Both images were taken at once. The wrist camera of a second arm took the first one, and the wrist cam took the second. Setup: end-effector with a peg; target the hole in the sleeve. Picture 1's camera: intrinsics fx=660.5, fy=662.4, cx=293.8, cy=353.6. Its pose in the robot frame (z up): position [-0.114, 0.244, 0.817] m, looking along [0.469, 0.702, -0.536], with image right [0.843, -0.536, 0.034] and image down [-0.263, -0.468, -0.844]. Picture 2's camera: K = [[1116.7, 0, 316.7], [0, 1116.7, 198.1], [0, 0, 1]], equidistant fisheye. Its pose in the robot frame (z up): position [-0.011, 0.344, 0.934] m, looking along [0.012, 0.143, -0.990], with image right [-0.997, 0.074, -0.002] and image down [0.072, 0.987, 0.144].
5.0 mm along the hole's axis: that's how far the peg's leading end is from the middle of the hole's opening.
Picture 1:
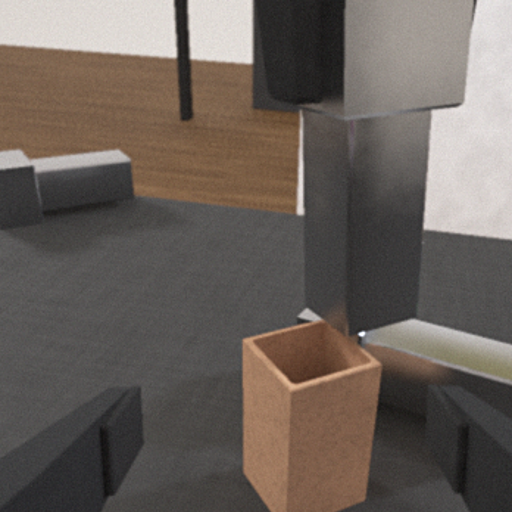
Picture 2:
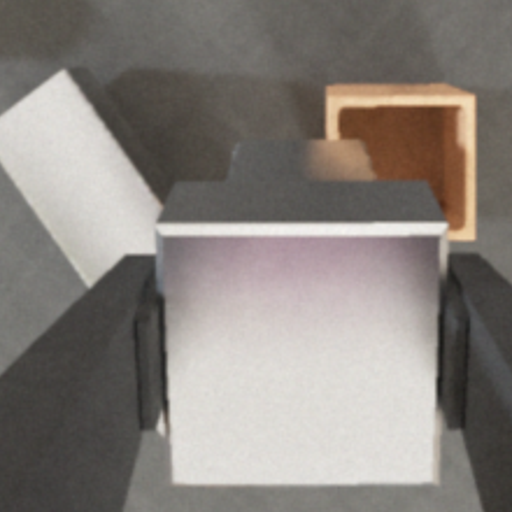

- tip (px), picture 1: [359, 311]
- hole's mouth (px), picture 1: [310, 350]
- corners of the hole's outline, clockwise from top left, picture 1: [250, 340], [325, 321], [373, 362], [293, 385]
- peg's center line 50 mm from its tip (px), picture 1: [364, 131]
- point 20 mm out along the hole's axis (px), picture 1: [314, 285]
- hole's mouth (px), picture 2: [402, 169]
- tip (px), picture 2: [301, 203]
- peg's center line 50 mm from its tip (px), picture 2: [301, 284]
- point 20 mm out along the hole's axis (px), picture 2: [411, 182]
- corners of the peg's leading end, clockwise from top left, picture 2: [235, 140], [366, 139], [364, 264], [238, 264]
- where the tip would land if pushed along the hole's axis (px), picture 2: [301, 199]
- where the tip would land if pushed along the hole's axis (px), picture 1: [358, 326]
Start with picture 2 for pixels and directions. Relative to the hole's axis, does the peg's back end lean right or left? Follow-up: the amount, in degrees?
right, 1°
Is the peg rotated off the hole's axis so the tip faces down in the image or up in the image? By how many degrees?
up, 5°
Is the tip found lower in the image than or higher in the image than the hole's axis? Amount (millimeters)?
lower, 5.9 mm
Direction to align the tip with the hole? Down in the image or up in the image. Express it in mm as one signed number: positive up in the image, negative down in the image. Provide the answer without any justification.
5.9
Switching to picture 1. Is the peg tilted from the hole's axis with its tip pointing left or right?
right
